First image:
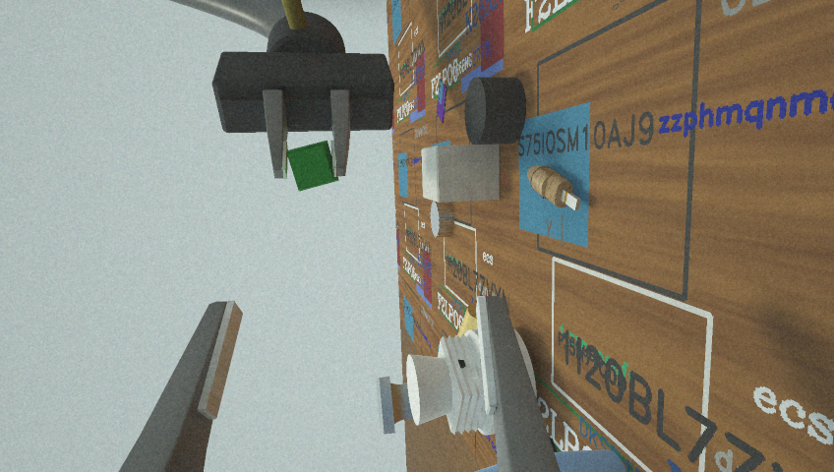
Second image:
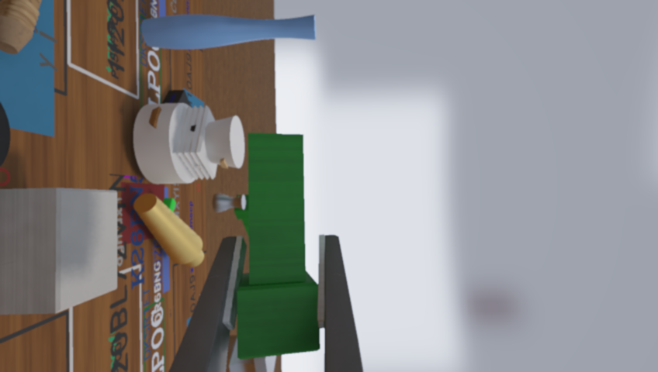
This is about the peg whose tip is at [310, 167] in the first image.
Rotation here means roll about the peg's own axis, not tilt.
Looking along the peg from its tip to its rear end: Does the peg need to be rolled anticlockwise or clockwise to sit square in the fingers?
clockwise

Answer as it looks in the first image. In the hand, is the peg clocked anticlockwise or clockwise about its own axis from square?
anticlockwise

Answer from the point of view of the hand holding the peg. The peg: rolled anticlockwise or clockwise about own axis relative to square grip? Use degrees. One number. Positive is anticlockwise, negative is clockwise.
-13.1

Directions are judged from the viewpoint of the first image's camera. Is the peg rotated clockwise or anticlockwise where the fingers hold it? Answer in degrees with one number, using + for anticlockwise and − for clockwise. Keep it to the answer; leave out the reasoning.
13.1
